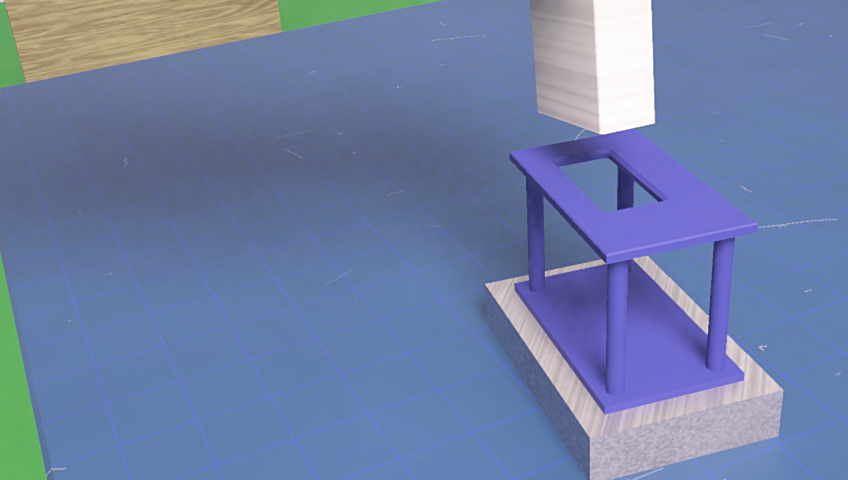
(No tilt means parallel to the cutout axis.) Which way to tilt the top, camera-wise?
Toward the camera.
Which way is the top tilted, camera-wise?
Away from the camera.
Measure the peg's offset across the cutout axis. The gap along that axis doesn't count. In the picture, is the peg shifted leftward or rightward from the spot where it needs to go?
It's shifted leftward.
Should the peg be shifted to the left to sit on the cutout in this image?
No
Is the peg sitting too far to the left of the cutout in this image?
Yes
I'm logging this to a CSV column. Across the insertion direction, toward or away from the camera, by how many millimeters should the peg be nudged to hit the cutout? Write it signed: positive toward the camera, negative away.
2.9
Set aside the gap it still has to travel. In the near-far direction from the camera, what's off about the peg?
It's too far from the camera.
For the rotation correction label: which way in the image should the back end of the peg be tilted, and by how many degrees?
Right, 3°
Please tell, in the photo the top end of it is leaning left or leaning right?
left
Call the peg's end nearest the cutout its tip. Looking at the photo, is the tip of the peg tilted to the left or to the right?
To the right.
